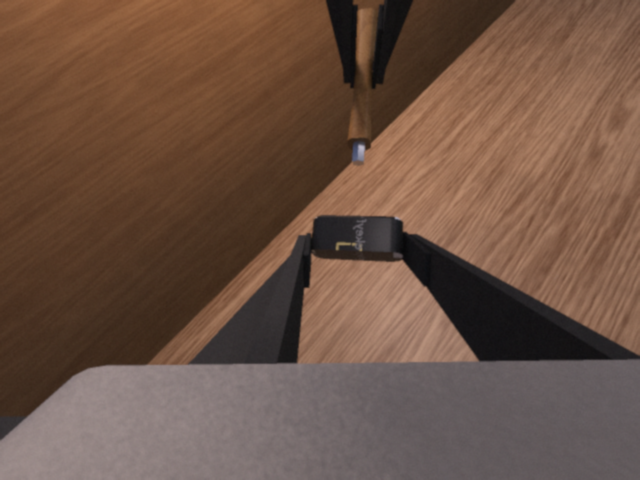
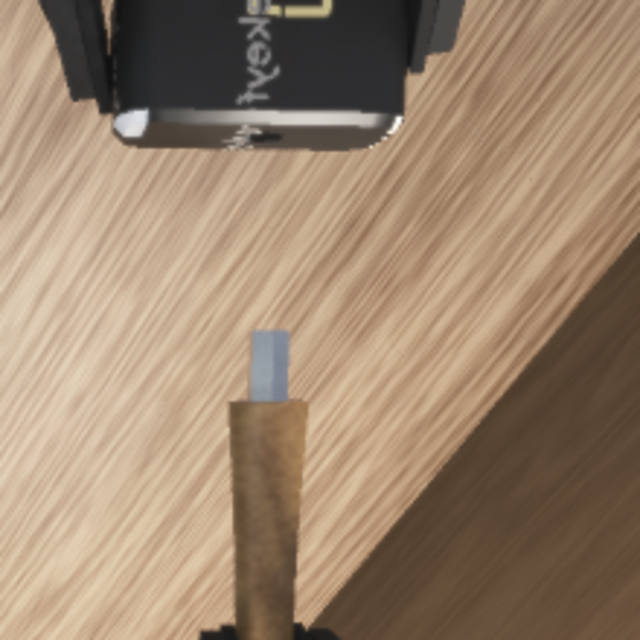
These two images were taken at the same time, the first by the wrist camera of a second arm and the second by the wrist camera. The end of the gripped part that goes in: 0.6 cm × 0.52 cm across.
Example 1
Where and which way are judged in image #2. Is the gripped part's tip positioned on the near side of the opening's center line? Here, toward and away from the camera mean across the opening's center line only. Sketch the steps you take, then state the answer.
Image #2: tip at (268, 330), opening at (262, 137)
Image #1: tip at (358, 163), opening at (356, 221)
Let g be the gap along the axis, d the offset away from image #2's camera, and s the offset to the right in image #2
s ≈ 1.3 mm
In image #2 it looks 24.8 mm out along the axis: 0.98 g + 0.2 d = 24.8
In image #1 it looks 26.8 mm out along the axis: 0.95 g - 0.32 d + 0.04 s = 26.8
Solving: g = 26.4 mm, d = -5.3 mm
So: Yes
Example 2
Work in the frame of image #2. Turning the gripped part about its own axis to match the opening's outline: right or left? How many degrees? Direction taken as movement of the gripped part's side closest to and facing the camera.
Can't tell exactly from this view: somewhere between 10° left and 22° right. I'd look again from closer, or from another side.
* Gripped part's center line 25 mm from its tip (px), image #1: (361, 115)
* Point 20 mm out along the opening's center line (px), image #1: (358, 181)
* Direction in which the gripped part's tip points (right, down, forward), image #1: [-0.08, 0.96, -0.26]
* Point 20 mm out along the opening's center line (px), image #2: (260, 286)
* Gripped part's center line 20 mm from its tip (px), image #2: (266, 473)
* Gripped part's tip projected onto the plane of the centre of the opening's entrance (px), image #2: (272, 128)
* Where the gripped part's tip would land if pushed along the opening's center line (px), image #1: (354, 217)
